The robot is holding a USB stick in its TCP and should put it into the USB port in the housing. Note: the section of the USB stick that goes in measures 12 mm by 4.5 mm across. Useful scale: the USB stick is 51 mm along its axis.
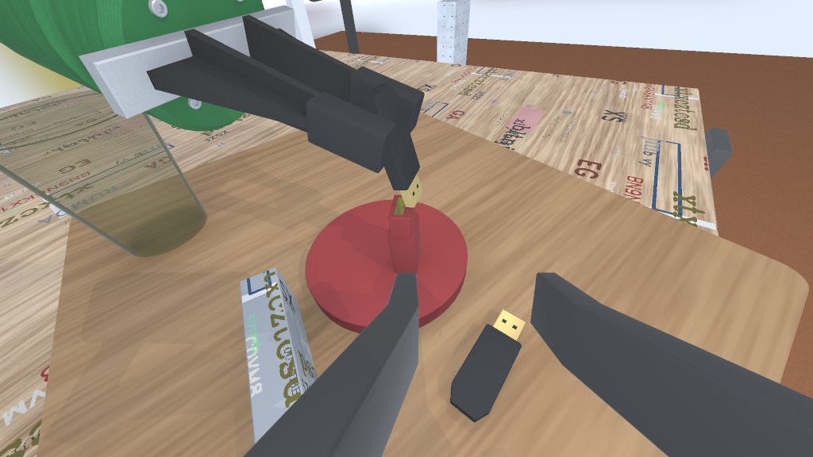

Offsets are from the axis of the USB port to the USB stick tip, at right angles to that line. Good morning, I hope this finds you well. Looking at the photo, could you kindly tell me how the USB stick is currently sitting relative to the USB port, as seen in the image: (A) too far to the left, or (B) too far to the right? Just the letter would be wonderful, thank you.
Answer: B

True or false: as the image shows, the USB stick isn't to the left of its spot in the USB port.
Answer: True

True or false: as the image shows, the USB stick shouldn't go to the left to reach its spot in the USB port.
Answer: False

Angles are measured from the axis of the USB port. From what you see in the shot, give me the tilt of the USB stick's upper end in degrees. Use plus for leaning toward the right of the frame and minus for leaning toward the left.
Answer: -12°

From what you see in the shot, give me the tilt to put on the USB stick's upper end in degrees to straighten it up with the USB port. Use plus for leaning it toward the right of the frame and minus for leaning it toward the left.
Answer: 12°

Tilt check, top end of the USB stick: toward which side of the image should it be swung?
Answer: Right

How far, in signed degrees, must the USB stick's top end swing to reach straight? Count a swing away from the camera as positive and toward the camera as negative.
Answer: -2°

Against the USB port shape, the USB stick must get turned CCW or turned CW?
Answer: CCW

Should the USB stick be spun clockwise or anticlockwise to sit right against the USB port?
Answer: anticlockwise
